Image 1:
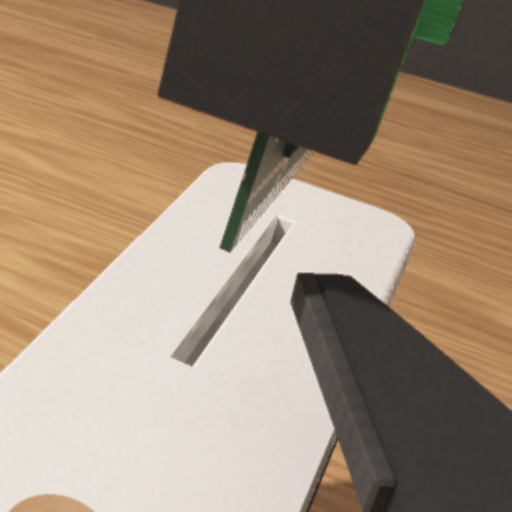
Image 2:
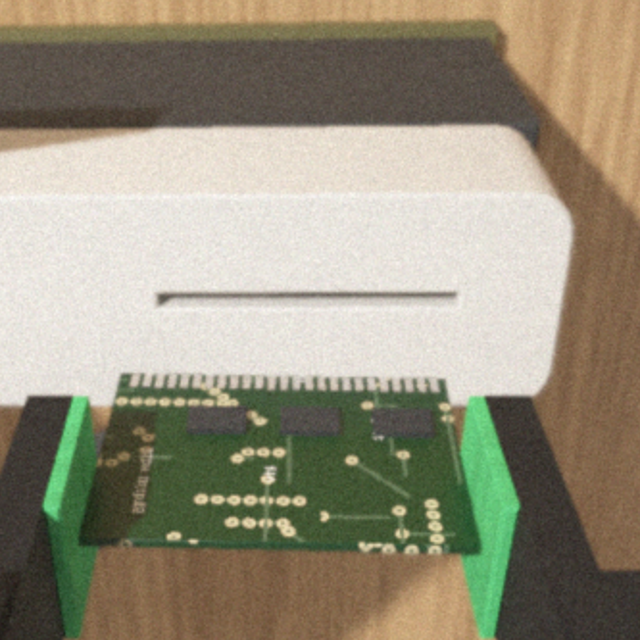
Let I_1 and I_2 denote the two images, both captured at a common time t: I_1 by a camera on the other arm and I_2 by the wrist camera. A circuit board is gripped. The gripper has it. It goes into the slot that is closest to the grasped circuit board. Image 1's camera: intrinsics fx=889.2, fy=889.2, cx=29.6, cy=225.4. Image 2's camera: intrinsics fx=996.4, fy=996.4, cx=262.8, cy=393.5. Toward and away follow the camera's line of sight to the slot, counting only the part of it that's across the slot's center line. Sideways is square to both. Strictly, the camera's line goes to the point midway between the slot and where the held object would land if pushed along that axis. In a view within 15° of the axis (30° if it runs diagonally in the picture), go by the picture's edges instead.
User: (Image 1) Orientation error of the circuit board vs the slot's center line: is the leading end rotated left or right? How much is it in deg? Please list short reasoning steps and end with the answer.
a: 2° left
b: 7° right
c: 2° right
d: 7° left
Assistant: Leading end at (284, 181)
10 mm back along its center line: (305, 122)
If it were straight, that would be at (302, 121)
The difference has a component of 3.0 px right
At about 7.04 px/mm, that's 3.0 / 7.04 = 0.4 mm
Its rear end leans asin(0.4 / 10) = 2° that way, so its leading end points left
Answer: a
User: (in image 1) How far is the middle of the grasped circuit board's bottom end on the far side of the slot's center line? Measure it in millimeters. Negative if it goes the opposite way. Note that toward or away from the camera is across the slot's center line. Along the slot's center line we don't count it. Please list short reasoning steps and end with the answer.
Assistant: Image 1: leading end at (284, 181), slot at (242, 279)
Image 2: leading end at (282, 378), slot at (307, 301)
Let g be the gap along the axis, d the offset away from image 1's camera, and s the offset to the right in image 1
s ≈ 1.9 mm
In image 1 it looks 16.3 mm out along the axis: 0.85 g + 0.52 d = 16.3
In image 2 it looks -4.3 mm across the axis (right is positive): 0.99 d + 0.15 s = -4.3
Solving: g = 22.0 mm, d = -4.6 mm
Answer: -4.6
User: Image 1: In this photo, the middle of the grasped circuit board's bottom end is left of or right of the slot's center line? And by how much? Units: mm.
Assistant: 1.9 mm right
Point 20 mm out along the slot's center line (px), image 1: (272, 176)
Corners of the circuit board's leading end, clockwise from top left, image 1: (324, 128), (333, 131), (231, 252), (220, 247)
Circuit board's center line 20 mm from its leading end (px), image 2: (280, 456)
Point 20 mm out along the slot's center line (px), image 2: (308, 358)
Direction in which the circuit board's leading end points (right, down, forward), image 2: [0.03, -0.58, 0.81]
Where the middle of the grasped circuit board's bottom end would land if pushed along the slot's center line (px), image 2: (283, 314)
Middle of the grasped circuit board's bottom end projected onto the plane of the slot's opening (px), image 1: (249, 297)
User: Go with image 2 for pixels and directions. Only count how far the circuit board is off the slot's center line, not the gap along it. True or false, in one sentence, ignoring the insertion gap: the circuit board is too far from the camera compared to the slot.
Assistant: True, it is too far from the camera.
